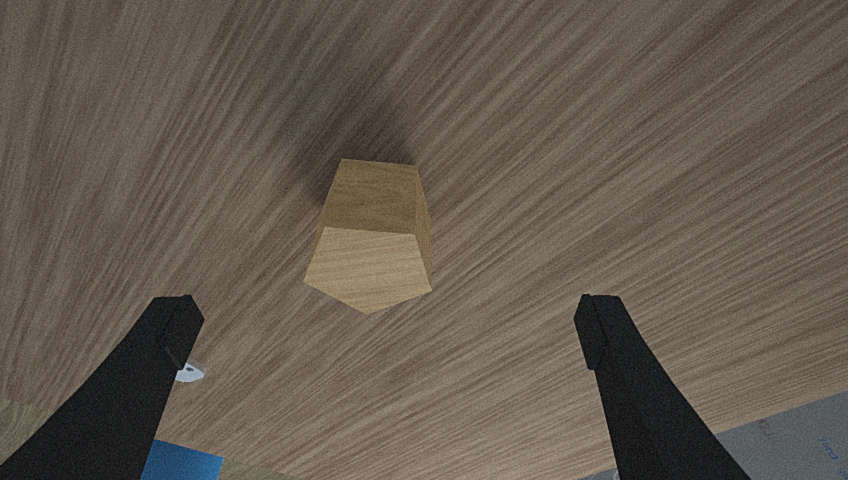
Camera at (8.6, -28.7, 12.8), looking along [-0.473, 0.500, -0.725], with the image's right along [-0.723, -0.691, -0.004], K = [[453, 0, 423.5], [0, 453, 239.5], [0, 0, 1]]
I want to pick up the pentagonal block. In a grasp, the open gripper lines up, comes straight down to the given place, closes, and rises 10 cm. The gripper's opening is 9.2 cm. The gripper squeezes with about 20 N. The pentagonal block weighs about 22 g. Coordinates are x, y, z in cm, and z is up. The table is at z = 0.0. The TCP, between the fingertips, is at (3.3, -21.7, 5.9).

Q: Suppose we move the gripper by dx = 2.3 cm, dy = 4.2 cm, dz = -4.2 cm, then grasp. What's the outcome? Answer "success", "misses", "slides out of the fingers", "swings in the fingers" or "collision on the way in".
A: collision on the way in
